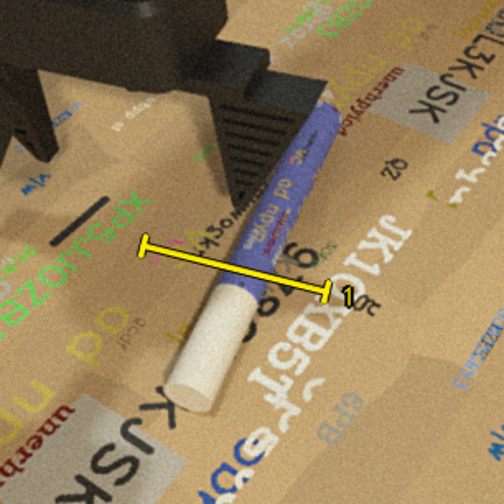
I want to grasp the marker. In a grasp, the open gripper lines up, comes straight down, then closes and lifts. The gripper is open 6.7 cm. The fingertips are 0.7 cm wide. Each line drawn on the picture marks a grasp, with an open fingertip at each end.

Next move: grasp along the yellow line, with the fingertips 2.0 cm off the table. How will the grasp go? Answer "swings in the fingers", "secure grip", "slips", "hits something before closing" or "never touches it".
never touches it
